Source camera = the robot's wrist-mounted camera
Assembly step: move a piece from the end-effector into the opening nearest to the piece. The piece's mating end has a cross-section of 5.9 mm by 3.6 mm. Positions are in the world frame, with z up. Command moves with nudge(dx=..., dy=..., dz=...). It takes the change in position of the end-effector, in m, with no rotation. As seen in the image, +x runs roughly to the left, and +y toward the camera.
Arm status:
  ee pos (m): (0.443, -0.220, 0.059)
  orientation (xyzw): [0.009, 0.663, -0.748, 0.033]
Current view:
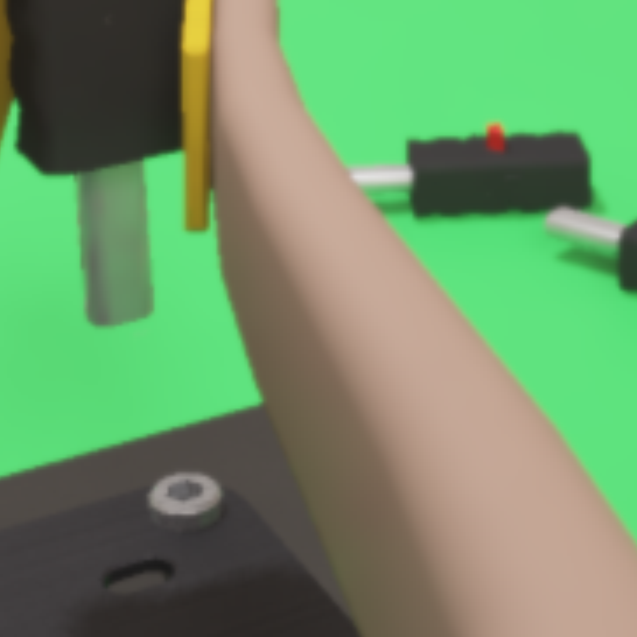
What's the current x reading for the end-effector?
0.443 m
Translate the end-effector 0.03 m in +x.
nudge(dx=0.030, dy=0.000, dz=0.000)
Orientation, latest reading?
[0.009, 0.663, -0.748, 0.033]
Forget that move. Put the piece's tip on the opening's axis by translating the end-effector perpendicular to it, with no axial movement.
nudge(dx=0.000, dy=0.000, dz=0.000)
